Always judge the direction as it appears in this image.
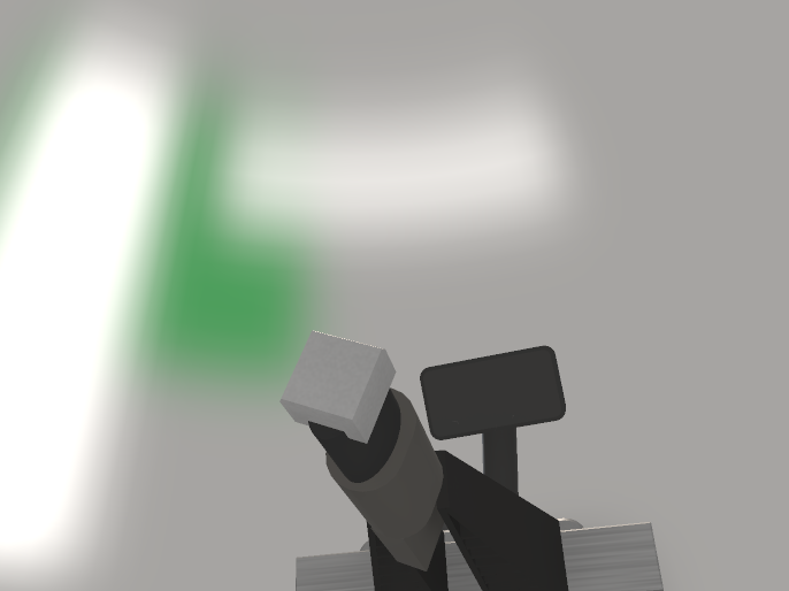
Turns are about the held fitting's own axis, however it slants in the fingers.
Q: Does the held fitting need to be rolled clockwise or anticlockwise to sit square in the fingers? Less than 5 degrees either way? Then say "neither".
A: Anticlockwise
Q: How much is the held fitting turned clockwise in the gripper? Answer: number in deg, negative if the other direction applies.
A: 24
